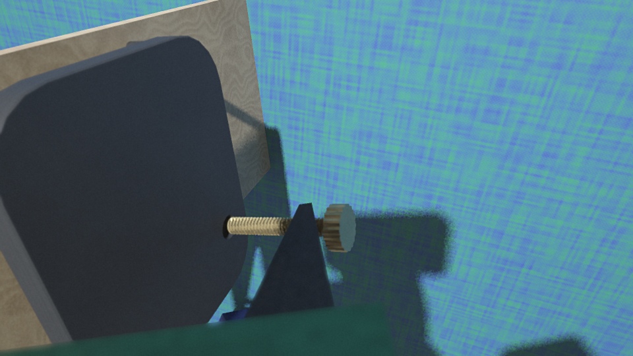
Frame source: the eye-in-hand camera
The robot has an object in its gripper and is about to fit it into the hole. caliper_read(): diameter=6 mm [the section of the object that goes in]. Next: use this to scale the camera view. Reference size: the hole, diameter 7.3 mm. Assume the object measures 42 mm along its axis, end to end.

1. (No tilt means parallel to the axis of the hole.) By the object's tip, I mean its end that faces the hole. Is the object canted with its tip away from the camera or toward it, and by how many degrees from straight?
Tip away from the camera, 7.7°
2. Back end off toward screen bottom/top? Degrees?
Toward screen top, 5.2°
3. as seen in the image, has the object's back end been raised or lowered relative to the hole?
it's been raised.
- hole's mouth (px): (229, 227)
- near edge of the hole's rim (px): (223, 226)
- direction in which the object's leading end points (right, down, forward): [-0.90, 0.03, 0.43]
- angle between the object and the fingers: 67.4°
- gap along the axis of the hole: 0.6 mm
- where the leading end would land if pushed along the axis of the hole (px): (230, 225)
